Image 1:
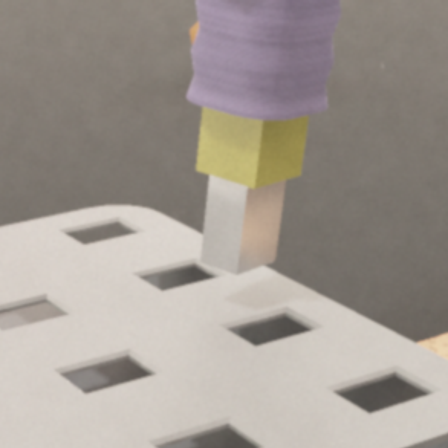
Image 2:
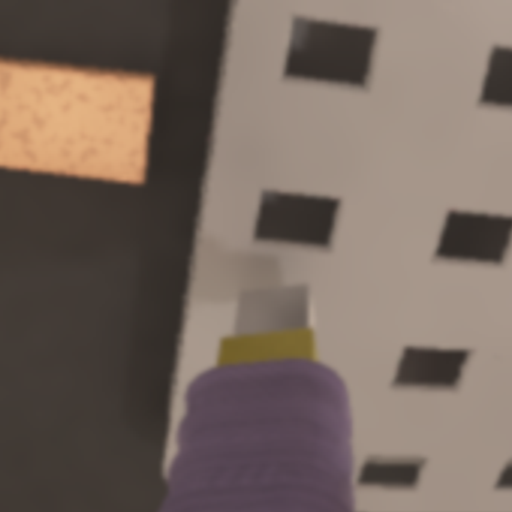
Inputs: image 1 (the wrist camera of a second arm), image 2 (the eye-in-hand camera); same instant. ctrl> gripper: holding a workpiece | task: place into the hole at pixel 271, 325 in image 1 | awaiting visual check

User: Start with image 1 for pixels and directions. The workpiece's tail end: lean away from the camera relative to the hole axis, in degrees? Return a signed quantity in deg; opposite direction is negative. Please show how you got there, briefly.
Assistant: If it were straight, the workpiece would be seen about 69° from end-on
It's seen about 70° from end-on
Its tail end leans 70 - 69 = 1° away from the camera, so its tip points towards the camera
Final answer: 1

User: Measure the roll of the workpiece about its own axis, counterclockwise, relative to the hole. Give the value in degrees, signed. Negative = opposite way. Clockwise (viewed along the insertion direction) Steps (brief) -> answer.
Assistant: Across its tip, its midline runs from (220, 256) to (255, 268)
Matched to the hole, that would run from (225, 255) to (250, 269)
So it's rolled about 19° counterclockwise
Final answer: 19

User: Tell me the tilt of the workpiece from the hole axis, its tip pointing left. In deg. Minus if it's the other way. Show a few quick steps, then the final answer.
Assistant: Tip at (237, 262)
30 mm back along its center line: (256, 110)
If it were straight, that would be at (238, 109)
The difference has a component of 18.2 px right
At about 5.41 px/mm, that's 18.2 / 5.41 = 3.4 mm
Its tail end leans asin(3.4 / 30) = 7° that way, so its tip points left
Final answer: 7

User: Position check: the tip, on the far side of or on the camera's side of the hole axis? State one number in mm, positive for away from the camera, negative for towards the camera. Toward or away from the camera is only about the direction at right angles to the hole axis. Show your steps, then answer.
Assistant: Image 1: tip at (237, 262), hole at (271, 325)
Image 2: tip at (277, 306), hole at (296, 221)
Let g be the gap along the axis, d the offset away from image 1's camera, and s the offset to the right in image 1
s ≈ -6.6 mm
In image 1 it looks 12.3 mm out along the axis: 0.92 g + 0.4 d + 0.01 s = 12.3
In image 2 it looks -5.6 mm across the axis (right is positive): -0.8 d - 0.61 s = -5.6
Solving: g = 8.2 mm, d = 12.0 mm
Final answer: 12.0
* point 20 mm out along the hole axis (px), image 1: (273, 225)
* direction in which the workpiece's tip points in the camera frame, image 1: [-0.09, 0.89, 0.44]
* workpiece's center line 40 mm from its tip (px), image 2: (265, 455)
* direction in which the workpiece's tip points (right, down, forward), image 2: [0.12, -0.30, 0.95]
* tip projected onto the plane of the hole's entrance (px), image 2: (275, 281)
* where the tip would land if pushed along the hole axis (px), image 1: (237, 301)
